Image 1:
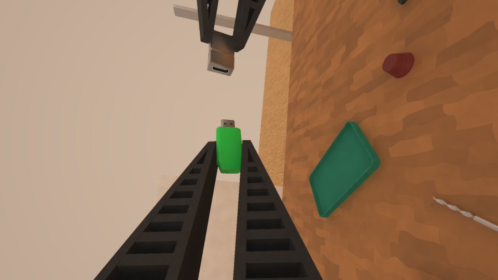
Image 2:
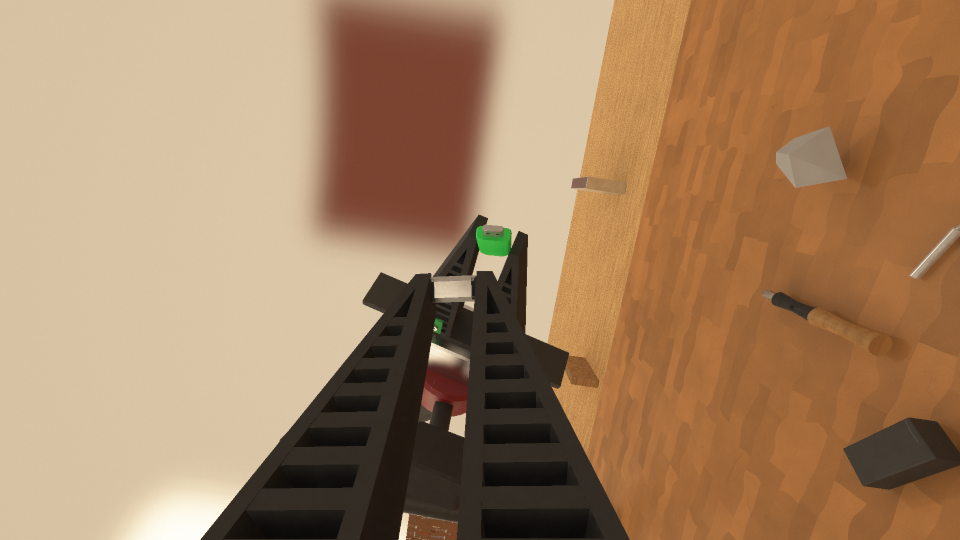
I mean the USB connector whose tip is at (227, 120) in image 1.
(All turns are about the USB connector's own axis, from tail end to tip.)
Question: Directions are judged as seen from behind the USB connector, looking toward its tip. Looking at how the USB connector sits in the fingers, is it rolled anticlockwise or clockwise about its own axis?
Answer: clockwise
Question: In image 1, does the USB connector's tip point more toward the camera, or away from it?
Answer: away
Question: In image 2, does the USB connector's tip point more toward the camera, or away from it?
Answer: toward
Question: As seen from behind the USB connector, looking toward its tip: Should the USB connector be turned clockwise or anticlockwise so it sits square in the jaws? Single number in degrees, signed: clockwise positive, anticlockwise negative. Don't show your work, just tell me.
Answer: -17
